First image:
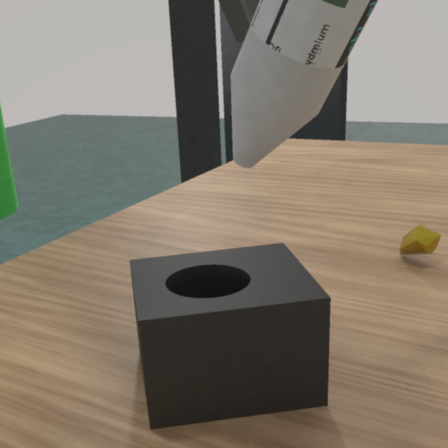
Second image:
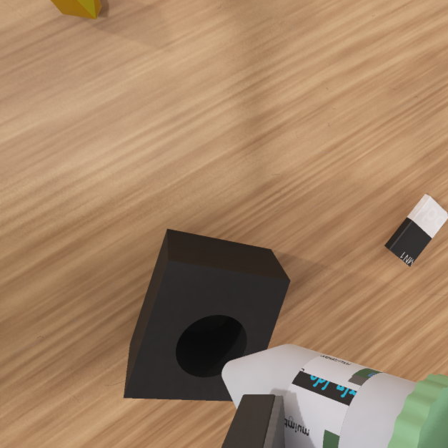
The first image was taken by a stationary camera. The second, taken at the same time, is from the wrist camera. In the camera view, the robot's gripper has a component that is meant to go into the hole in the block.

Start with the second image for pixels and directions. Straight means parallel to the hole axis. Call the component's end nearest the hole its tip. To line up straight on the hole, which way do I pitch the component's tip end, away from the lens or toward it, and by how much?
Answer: Toward the lens, 7°

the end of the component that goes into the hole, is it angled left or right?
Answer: left

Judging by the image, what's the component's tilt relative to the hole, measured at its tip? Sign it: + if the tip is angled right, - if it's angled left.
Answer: -29°

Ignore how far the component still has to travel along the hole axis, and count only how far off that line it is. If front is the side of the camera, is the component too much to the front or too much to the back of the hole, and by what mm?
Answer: Too much to the front, 13.4 mm.

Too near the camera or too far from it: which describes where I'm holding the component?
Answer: Too near the camera.

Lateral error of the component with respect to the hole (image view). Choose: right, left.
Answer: Right

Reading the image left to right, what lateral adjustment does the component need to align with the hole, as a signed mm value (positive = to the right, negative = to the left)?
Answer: -4.5 mm
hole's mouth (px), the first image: x=207, y=280
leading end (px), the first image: x=243, y=161
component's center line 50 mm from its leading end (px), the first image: x=314, y=7
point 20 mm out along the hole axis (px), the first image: x=204, y=223
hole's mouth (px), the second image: x=212, y=346
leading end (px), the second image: x=230, y=370
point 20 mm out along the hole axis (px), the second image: x=217, y=375
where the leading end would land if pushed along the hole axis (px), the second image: x=217, y=315
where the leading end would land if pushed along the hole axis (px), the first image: x=246, y=273

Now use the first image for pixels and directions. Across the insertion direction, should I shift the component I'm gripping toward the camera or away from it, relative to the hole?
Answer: I should shift it toward the camera.

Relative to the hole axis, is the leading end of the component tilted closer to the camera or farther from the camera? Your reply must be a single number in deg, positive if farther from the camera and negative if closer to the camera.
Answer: 21
